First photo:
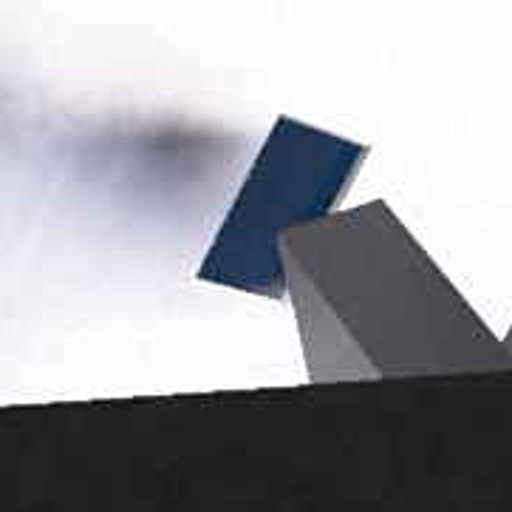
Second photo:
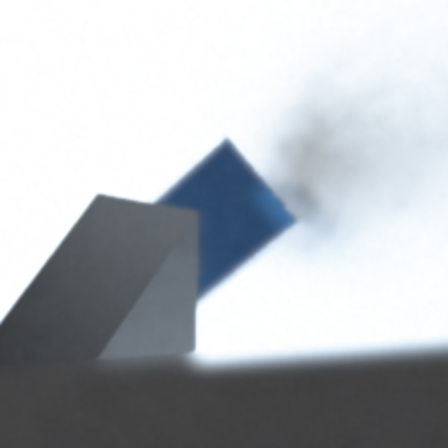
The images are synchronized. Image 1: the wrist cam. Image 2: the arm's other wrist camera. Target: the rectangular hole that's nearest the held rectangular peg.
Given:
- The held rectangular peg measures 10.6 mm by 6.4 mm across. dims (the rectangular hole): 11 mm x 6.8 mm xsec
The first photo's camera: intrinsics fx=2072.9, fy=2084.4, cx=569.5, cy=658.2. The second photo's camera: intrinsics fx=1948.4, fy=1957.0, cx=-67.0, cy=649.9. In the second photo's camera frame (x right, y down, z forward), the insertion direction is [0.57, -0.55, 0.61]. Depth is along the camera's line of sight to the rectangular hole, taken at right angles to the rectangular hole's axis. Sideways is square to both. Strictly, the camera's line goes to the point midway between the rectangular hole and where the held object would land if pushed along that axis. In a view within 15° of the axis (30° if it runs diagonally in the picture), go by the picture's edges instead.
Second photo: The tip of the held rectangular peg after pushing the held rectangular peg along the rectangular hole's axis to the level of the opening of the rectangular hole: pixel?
(209, 221)
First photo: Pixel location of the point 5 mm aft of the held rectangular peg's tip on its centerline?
(375, 334)
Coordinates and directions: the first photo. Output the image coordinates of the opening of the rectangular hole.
(282, 215)
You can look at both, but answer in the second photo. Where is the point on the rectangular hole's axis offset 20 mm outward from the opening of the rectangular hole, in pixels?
(34, 377)
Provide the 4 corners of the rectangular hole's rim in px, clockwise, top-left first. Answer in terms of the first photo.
(281, 118), (367, 149), (283, 304), (197, 281)
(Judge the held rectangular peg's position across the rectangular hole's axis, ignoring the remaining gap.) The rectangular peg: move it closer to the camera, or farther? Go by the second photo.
Farther
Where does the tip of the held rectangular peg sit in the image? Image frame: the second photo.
(150, 273)
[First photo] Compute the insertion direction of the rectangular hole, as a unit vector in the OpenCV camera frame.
[-0.57, -0.62, 0.55]
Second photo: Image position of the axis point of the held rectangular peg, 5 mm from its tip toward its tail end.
(118, 319)
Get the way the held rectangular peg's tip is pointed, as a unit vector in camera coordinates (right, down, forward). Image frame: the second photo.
[0.45, -0.66, 0.60]
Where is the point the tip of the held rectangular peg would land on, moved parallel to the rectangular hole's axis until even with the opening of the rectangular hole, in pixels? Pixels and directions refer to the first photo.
(279, 225)
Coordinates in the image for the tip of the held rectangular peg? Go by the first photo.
(342, 290)
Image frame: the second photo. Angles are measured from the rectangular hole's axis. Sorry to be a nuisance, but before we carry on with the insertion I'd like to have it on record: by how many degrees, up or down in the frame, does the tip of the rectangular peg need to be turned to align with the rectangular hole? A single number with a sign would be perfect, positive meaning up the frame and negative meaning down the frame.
-9.4°
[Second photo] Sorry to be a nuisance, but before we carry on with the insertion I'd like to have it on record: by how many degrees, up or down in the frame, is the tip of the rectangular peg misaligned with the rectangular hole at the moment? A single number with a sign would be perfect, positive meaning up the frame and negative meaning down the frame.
+9.4°
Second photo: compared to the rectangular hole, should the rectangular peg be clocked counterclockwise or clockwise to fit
clockwise
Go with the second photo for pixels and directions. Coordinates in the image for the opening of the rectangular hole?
(203, 228)
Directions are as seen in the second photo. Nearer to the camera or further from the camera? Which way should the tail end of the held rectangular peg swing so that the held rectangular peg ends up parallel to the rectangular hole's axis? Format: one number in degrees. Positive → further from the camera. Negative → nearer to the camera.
0.9
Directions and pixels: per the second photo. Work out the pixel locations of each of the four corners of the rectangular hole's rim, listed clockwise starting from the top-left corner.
(119, 232), (223, 138), (294, 224), (185, 312)
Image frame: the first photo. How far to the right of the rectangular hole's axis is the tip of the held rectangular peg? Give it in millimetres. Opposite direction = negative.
-0.6
